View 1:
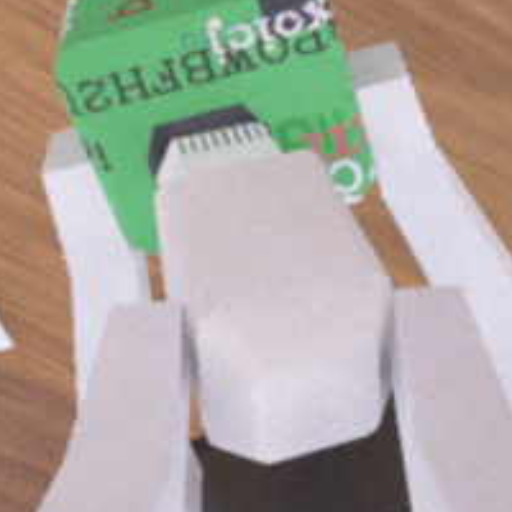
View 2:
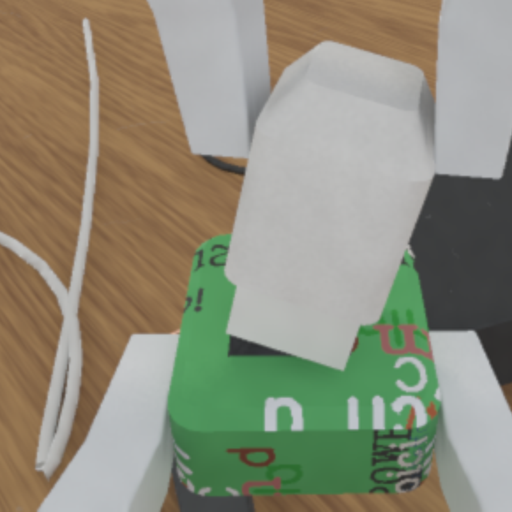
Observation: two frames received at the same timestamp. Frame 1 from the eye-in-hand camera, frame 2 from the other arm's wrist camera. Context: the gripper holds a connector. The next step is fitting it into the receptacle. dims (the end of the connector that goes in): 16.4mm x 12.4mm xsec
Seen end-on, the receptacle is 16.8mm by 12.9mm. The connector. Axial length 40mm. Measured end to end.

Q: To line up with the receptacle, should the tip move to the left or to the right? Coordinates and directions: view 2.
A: left
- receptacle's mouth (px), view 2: (290, 319)
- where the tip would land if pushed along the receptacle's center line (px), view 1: (219, 161)
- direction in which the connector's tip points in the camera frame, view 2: [-0.22, 0.85, 0.49]
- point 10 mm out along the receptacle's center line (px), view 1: (213, 203)
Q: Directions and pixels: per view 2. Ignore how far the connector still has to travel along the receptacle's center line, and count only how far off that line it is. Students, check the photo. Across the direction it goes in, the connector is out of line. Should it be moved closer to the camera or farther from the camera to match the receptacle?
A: Farther
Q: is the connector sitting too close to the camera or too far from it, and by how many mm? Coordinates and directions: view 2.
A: too close to the camera, 1.7 mm
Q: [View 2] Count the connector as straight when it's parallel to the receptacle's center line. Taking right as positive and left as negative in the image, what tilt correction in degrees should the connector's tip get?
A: 12°
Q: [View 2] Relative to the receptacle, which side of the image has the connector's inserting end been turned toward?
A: Left
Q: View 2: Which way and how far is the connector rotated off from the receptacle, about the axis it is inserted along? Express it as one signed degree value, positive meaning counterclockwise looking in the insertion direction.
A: -13°
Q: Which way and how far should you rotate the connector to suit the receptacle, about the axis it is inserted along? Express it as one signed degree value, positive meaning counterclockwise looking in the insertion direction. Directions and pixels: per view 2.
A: +13°
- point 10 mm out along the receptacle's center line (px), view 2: (289, 268)
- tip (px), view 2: (294, 319)
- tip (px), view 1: (219, 170)
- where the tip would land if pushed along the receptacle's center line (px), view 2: (294, 328)
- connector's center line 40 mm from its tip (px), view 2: (366, 76)
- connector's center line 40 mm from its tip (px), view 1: (316, 403)
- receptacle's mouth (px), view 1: (211, 152)
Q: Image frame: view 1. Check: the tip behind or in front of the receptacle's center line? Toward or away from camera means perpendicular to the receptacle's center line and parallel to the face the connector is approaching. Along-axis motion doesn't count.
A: behind
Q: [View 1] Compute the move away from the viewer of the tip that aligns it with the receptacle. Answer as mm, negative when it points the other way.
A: -1.4
